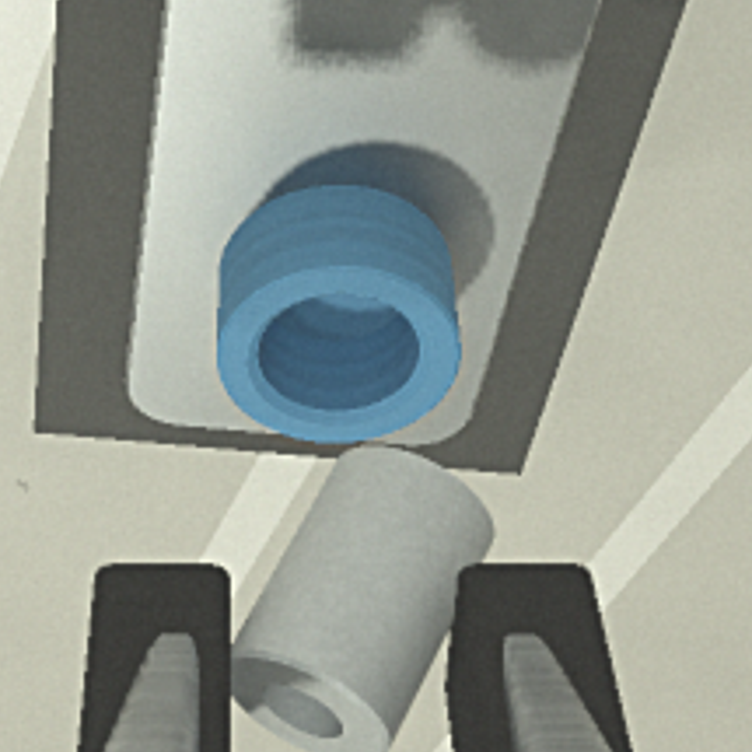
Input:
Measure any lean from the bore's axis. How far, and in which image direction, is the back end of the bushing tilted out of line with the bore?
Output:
28° to the left
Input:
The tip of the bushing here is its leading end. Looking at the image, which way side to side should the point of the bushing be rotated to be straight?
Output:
Left
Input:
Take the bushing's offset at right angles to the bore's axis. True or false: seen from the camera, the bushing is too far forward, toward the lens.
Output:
True
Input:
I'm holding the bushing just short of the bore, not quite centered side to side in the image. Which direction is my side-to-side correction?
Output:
Leftward.
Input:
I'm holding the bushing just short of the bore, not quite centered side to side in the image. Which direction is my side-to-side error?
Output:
Rightward.
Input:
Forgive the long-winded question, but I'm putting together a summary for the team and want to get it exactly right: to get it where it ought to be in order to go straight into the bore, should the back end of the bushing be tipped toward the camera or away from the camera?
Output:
Toward
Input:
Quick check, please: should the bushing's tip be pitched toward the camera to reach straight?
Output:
No
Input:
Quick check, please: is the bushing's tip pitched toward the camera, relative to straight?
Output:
Yes
